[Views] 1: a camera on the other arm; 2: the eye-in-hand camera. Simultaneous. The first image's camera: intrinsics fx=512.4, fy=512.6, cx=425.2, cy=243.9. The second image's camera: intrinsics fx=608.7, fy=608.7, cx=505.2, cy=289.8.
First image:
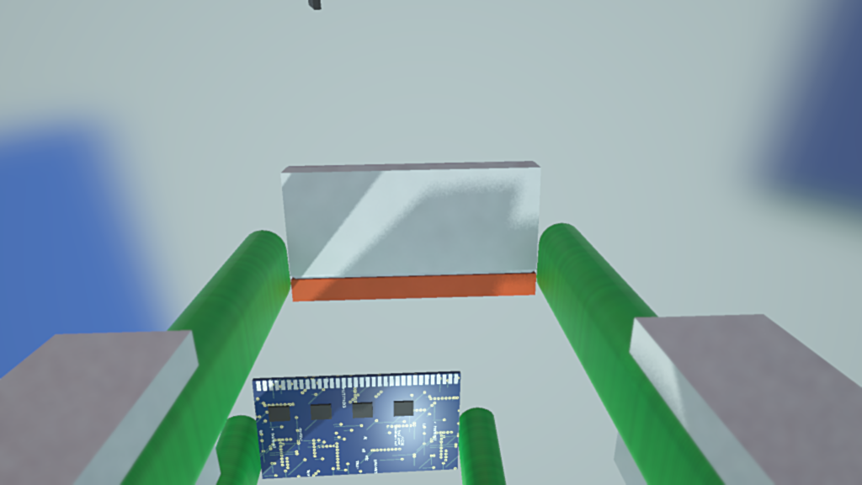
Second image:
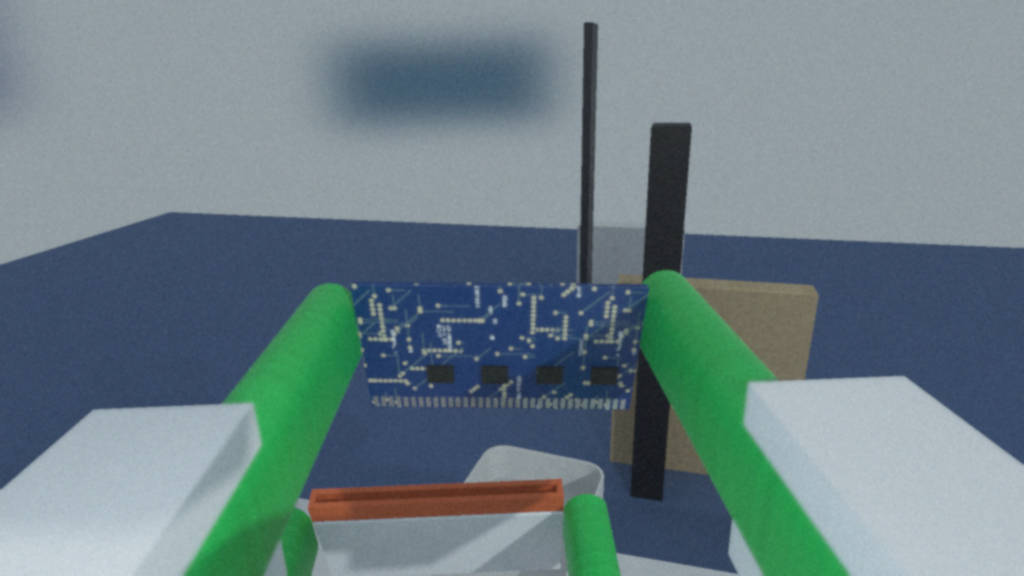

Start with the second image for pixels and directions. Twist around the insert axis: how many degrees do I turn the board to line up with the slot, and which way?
3°, counterclockwise
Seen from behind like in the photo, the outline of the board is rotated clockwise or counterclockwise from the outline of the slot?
clockwise
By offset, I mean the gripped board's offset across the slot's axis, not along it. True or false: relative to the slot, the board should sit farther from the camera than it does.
False
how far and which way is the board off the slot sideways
20.1 mm right
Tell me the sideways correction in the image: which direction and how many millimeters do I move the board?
Left, 20.1 mm
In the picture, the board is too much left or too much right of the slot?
Too much right
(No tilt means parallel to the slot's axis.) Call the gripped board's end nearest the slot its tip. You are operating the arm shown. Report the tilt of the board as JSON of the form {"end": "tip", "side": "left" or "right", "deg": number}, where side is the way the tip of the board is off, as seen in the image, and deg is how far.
{"end": "tip", "side": "left", "deg": 2}
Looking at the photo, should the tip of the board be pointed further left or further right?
It should be pointed further right.
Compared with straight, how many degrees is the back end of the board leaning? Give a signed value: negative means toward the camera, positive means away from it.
+2°
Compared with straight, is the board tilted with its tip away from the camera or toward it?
It's tilted with its tip toward the camera.
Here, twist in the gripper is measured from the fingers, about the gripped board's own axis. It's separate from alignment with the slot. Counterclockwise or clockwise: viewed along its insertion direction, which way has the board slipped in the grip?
It has slipped clockwise in the grip.
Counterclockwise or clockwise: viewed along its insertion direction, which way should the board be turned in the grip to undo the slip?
It should be turned counterclockwise in the grip.
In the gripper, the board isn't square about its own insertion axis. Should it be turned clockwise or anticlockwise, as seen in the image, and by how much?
anticlockwise, 3°
